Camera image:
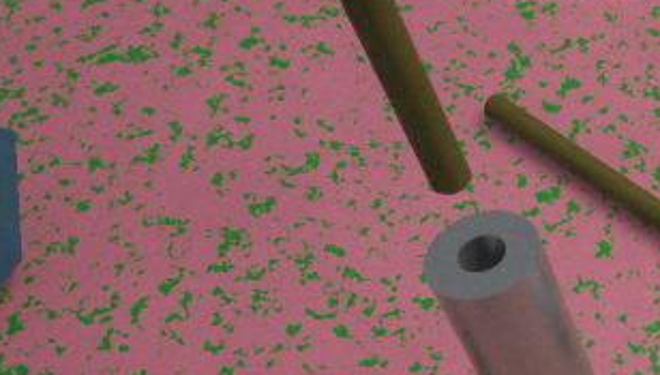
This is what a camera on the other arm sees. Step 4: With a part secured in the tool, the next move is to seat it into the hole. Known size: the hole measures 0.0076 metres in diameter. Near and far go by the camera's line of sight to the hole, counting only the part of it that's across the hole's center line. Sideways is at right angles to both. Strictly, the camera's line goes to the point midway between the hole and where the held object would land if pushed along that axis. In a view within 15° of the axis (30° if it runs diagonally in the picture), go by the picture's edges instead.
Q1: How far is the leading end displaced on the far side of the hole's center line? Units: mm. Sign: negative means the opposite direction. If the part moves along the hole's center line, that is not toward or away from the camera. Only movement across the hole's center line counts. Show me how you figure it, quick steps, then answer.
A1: Leading end at (453, 184), hole at (481, 253)
Gap along the axis ≈ 20.2 mm
Pushed straight in, it lands at (499, 282)
Its miss has a component of 33.9 px toward the camera
Scale that way ≈ 4.73 px/mm
Offset = 33.9 / 4.73 = 7.2 mm
Answer: -7.2

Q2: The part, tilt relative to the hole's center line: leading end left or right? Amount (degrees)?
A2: 0 degrees

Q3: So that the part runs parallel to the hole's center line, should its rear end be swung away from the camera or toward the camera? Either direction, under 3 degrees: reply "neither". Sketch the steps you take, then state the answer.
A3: Leading end at (453, 184)
20 mm back along its center line: (394, 57)
If it were straight, that would be at (397, 63)
The difference has a component of 7.7 px away from the camera
At about 4.93 px/mm, that's 7.7 / 4.93 = 1.6 mm
Its rear end leans asin(1.6 / 20) = 5° that way, so its leading end points toward the camera
Answer: toward

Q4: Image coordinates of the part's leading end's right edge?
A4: (468, 177)

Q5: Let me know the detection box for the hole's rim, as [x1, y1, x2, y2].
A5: [457, 235, 506, 272]

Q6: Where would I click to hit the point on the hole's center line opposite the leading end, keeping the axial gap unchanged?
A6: (435, 154)
